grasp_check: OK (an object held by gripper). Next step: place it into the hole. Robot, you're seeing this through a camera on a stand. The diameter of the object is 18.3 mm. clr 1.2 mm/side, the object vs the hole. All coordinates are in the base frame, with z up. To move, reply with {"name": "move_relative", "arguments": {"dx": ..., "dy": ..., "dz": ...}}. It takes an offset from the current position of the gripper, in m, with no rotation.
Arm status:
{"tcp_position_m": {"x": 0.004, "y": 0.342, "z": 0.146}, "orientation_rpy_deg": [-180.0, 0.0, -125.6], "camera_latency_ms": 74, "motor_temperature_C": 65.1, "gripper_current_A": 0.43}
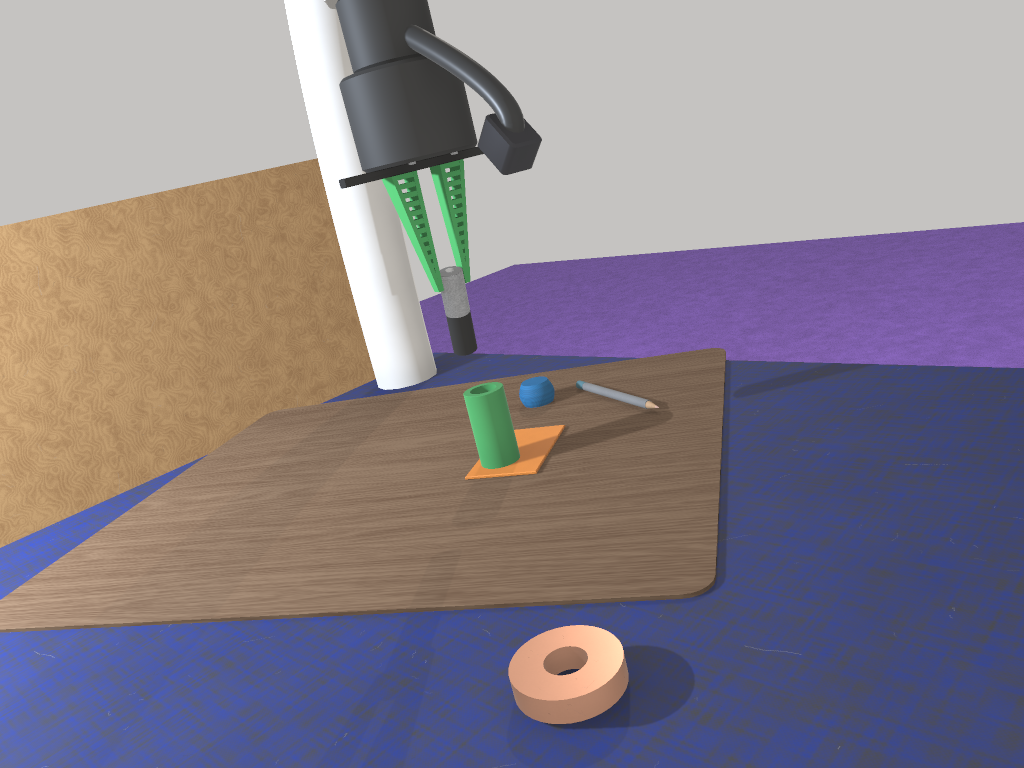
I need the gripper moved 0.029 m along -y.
{"name": "move_relative", "arguments": {"dx": 0.000, "dy": -0.029, "dz": 0.000}}
